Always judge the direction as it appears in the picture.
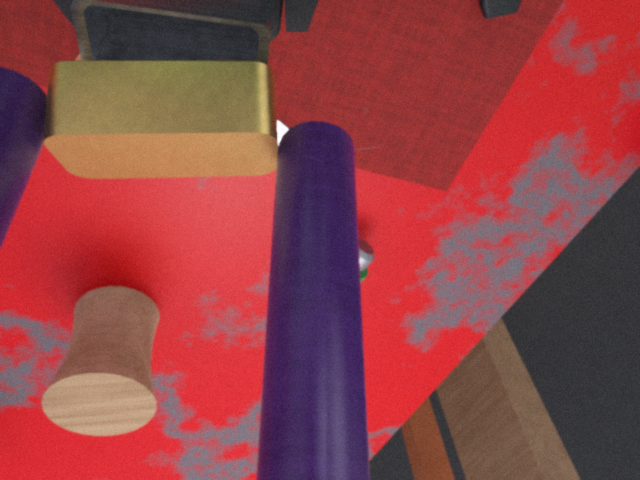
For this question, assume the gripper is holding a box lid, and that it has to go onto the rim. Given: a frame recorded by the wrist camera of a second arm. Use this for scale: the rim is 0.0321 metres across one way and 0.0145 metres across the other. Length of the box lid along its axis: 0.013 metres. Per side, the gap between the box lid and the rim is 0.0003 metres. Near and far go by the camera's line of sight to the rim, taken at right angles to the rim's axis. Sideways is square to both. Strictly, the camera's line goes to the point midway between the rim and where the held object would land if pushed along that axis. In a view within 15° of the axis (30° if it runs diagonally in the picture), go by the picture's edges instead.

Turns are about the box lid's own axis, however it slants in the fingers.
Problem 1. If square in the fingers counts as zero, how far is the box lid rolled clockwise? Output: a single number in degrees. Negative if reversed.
-6

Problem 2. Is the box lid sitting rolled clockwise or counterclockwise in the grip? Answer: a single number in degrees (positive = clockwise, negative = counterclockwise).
-6
